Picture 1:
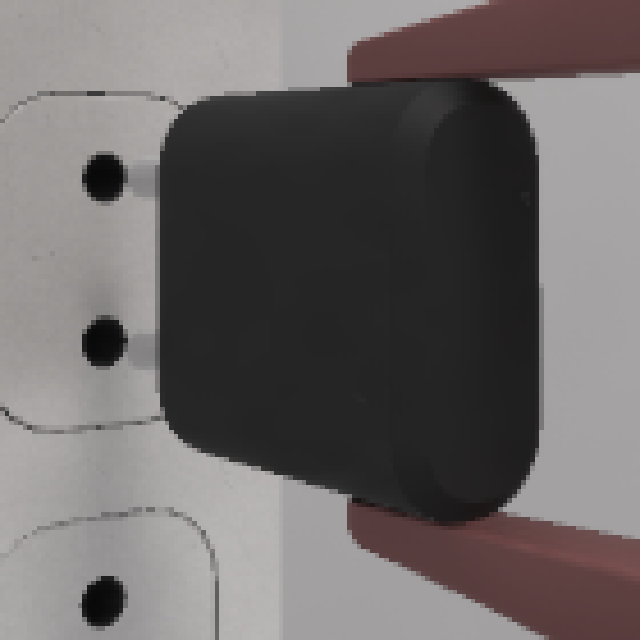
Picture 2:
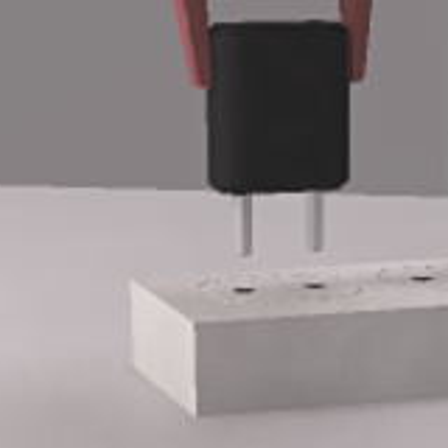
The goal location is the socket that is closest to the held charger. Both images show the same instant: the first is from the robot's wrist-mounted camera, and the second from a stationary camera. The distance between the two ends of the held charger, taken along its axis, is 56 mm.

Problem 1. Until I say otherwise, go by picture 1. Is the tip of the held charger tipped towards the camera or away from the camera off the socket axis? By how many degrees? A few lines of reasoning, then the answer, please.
If it were straight, the held charger would be seen about 30° from end-on
It's seen about 30° from end-on
Its back end leans 30 - 30 = 0°
Final answer: 0 degrees
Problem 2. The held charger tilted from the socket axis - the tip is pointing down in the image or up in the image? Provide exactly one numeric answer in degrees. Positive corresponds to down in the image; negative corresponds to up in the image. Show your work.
Tip at (141, 263)
50 mm back along its center line: (433, 295)
If it were straight, that would be at (435, 294)
The difference has a component of 1.1 px down in the image
At about 11.94 px/mm, that's 1.1 / 11.94 = 0.1 mm
Its back end leans asin(0.1 / 50) = 0° that way
Final answer: 0
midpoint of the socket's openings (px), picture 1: (105, 259)
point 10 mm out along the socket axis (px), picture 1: (148, 264)
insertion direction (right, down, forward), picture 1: [-0.58, 0.03, 0.82]
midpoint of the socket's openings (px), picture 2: (279, 288)
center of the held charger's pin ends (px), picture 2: (279, 252)
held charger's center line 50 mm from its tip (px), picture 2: (277, 49)
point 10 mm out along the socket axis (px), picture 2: (279, 248)
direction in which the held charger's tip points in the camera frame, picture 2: [-0.01, 0.93, 0.36]
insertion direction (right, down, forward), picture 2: [-0.01, 0.94, 0.35]
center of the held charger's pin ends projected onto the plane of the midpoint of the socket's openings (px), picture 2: (280, 288)
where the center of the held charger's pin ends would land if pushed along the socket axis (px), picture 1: (102, 259)
